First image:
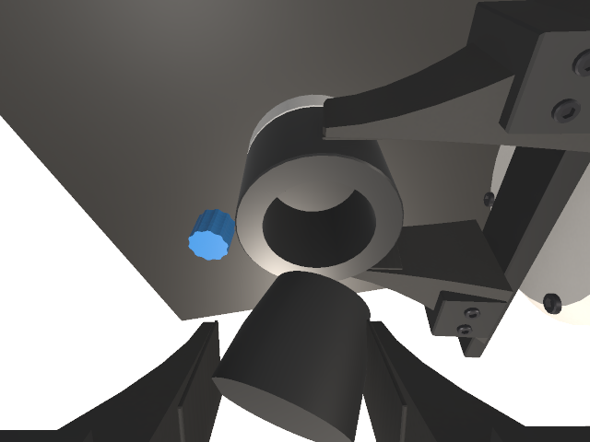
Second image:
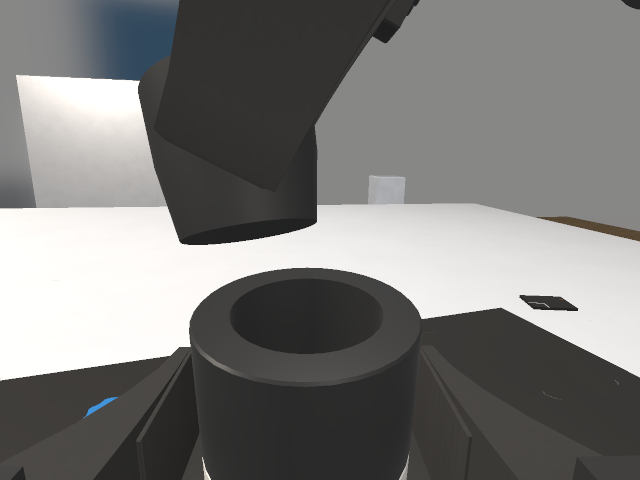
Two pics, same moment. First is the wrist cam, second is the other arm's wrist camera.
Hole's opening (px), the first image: (319,228)
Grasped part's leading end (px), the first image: (320,301)
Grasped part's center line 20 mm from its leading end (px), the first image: (287,390)
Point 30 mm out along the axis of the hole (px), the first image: (329,340)
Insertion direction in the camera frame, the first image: [-0.01, -0.63, 0.77]
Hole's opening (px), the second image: (307,309)
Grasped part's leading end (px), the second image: (250,232)
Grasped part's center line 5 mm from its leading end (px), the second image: (246,203)
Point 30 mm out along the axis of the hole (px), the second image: (307,135)
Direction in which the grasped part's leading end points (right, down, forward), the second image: [0.17, 0.98, -0.08]
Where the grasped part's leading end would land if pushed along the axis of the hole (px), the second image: (254,308)
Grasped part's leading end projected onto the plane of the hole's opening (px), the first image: (317,256)
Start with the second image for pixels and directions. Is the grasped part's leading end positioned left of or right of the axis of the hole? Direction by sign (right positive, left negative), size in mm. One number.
-9.4
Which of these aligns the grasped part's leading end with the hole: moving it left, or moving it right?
Right
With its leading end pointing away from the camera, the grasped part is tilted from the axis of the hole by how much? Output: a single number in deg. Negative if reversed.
-23
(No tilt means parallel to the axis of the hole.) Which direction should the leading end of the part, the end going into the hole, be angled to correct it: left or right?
left
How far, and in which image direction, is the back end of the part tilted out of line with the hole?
8° to the left
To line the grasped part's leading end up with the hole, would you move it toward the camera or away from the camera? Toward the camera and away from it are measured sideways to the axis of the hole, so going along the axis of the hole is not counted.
Toward
